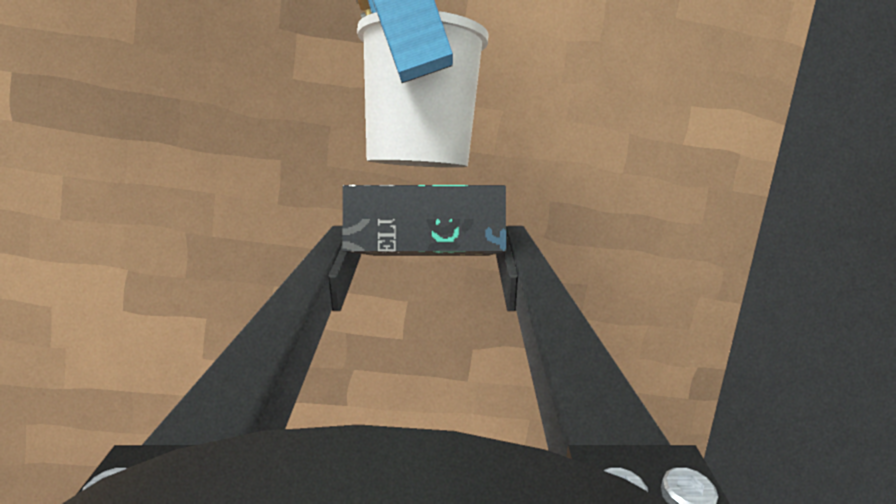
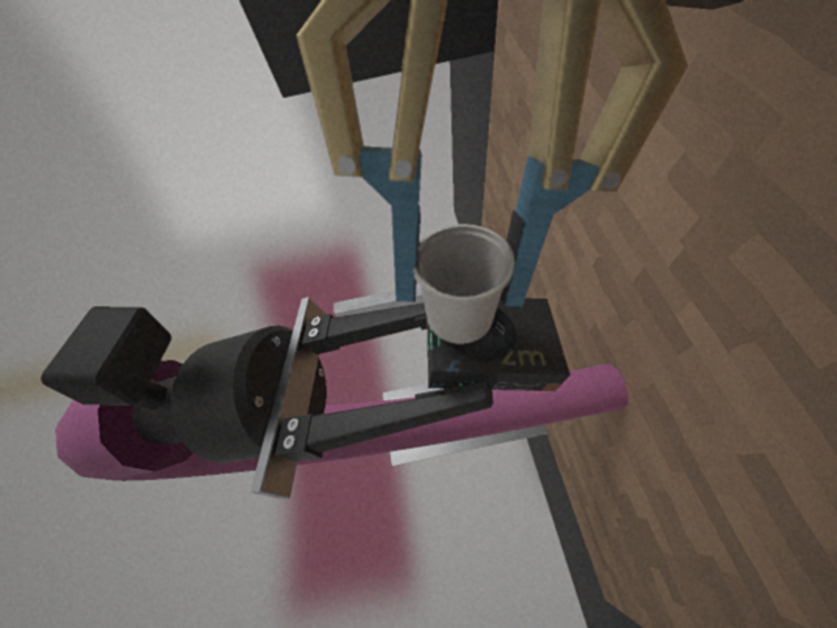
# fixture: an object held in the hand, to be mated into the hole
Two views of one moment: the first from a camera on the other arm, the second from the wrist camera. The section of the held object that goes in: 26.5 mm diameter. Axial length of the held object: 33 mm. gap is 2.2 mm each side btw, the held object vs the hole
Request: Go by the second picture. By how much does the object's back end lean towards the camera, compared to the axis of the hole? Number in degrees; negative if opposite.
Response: +6
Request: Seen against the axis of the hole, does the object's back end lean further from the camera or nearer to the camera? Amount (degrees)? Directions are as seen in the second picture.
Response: 6° nearer
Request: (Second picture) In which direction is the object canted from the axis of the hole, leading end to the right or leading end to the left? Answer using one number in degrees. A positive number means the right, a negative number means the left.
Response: +6
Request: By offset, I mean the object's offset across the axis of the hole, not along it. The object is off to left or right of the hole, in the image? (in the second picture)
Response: Left
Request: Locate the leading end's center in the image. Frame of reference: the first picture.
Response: (417, 163)
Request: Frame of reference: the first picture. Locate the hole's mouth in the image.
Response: (426, 197)
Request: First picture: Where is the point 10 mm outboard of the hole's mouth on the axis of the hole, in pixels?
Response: (426, 161)
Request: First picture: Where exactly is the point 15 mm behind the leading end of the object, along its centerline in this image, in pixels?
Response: (420, 105)
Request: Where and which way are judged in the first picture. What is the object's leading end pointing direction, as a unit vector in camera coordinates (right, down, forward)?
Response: [-0.05, 0.99, 0.11]
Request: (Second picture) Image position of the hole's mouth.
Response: (480, 329)
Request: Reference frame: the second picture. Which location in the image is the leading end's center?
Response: (459, 315)
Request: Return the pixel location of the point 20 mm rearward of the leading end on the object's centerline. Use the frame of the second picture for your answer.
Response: (461, 284)
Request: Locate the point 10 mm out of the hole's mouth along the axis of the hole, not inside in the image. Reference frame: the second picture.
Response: (485, 315)
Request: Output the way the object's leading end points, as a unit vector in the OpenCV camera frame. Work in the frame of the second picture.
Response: [0.07, 0.56, 0.83]
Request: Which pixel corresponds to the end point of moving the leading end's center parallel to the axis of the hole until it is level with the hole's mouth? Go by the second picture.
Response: (456, 325)
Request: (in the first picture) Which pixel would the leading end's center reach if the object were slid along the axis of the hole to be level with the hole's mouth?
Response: (417, 191)
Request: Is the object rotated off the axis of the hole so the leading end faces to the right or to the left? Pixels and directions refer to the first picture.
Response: Left
